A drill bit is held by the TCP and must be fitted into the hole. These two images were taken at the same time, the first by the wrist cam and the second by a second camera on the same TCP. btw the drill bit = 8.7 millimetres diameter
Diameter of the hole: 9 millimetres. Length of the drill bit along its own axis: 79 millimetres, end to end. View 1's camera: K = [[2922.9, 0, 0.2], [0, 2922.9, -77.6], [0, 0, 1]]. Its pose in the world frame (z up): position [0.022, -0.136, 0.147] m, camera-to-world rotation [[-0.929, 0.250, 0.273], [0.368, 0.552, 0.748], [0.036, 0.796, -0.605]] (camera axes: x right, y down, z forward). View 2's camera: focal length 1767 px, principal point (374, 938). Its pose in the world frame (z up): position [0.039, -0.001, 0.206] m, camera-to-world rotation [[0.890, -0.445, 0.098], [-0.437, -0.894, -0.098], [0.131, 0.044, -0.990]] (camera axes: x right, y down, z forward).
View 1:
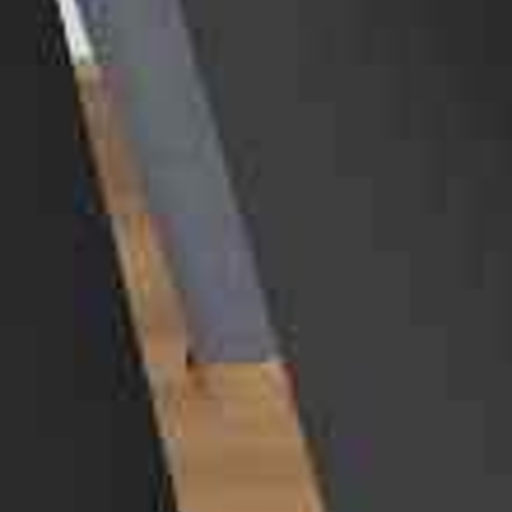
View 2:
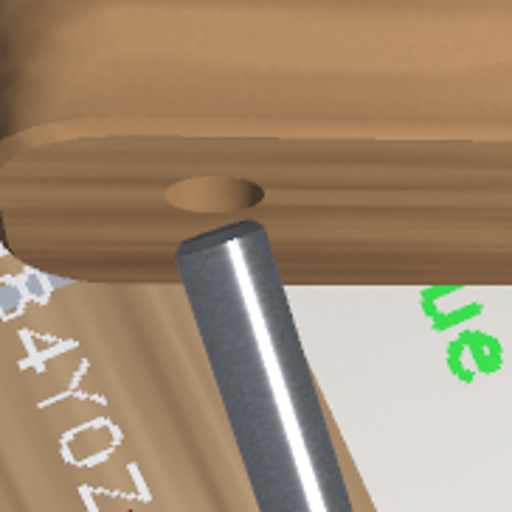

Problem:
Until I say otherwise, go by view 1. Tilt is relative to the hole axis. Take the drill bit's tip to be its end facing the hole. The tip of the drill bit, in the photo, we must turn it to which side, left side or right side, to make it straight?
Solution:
left
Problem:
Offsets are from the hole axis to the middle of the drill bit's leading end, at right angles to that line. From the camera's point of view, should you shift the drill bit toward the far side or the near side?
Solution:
The near side
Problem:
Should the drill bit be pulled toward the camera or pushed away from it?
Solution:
pulled
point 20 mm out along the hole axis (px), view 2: (223, 418)
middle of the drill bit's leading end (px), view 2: (216, 231)
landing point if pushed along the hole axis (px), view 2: (214, 199)
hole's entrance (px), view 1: (247, 364)
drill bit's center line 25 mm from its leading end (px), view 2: (301, 494)
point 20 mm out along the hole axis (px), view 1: (278, 222)
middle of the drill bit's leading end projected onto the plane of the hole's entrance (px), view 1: (245, 352)
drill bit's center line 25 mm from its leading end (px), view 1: (162, 63)
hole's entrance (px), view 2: (214, 195)
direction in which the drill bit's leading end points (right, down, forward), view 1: [0.28, 0.82, 0.50]
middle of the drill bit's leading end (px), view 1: (249, 333)
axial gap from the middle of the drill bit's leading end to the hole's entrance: 2.9 mm
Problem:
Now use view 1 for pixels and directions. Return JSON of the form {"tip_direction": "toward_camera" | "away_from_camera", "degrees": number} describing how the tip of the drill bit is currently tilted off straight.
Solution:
{"tip_direction": "toward_camera", "degrees": 16}
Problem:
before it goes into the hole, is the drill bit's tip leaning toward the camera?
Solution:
yes
